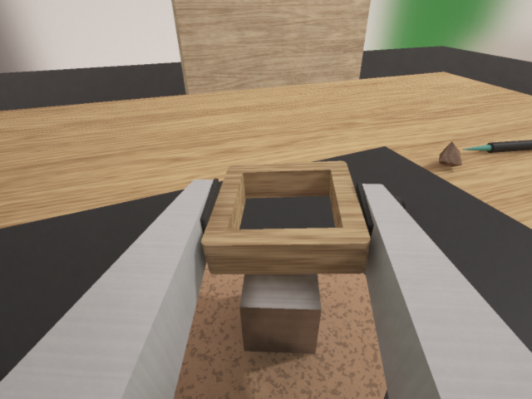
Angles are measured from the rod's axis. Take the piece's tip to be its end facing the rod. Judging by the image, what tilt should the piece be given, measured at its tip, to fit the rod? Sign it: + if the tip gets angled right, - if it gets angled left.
-4°

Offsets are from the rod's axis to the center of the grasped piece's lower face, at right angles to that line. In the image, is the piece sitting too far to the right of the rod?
Yes

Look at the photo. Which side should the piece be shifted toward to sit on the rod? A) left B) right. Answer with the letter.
A

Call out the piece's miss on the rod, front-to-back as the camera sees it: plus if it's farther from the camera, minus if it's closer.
+4.1 mm

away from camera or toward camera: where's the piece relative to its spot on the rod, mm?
away from camera, 4.1 mm
